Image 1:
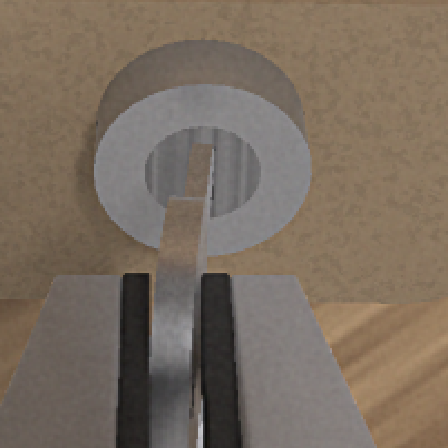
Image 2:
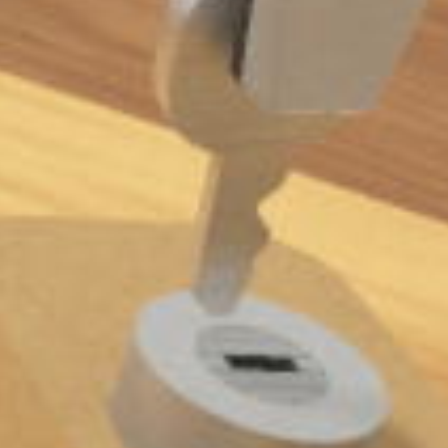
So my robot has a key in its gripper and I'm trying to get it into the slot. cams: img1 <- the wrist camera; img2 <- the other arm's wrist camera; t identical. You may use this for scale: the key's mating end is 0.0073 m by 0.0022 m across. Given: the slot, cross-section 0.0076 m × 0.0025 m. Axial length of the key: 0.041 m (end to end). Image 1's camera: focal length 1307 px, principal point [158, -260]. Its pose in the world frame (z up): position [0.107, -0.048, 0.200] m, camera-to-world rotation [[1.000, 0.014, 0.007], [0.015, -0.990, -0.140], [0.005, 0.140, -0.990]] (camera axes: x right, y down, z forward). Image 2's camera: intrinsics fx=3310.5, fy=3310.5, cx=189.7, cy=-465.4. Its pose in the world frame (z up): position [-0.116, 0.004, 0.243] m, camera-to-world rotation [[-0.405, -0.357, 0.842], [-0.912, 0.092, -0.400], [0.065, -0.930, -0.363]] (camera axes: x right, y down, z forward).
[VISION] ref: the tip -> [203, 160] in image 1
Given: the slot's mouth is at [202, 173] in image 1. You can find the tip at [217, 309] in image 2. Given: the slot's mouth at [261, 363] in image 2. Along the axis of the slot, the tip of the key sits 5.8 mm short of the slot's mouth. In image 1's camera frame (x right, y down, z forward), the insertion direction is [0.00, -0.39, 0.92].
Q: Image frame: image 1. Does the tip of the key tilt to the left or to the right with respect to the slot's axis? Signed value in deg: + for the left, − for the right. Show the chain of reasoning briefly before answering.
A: Tip at [203, 160]
30 mm back along its center line: [180, 341]
If it were straight, that would be at [215, 395]
The difference has a component of 32.4 px to the left
At about 11.59 px/mm, that's 32.4 / 11.59 = 2.8 mm
Its rear end leans asin(2.8 / 30) = 5° that way, so its tip points to the right
=> -5

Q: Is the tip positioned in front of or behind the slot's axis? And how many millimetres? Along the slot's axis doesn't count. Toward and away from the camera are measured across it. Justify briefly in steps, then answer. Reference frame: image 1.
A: Image 1: tip at [203, 160], slot at [202, 173]
Image 2: tip at [217, 309], slot at [261, 363]
Let g be the gap along the axis, d the offset away from image 1's camera, and s the offset to the right in image 1
s ≈ 0.2 mm
In image 1 it looks -1.3 mm out along the axis: 0.66 g + 0.75 d = -1.3
In image 2 it looks -5.4 mm across the axis (right is positive): 0.77 d - 0.64 s = -5.4
Solving: g = 5.8 mm, d = -6.8 mm
=> In front, 6.8 mm

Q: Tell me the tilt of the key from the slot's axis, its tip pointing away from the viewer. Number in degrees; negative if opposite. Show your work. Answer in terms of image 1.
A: Tip at [203, 160]
30 mm back along its center line: [180, 341]
If it were straight, that would be at [215, 395]
The difference has a component of 48.4 px toward the viewer
At about 8.48 px/mm, that's 48.4 / 8.48 = 5.7 mm
Its rear end leans asin(5.7 / 30) = 11° that way, so its tip points away from the viewer
=> 11
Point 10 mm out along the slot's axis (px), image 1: [205, 237]
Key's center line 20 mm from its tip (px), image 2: [257, 131]
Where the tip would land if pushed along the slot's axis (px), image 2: [199, 363]
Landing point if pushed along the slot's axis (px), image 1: [202, 125]
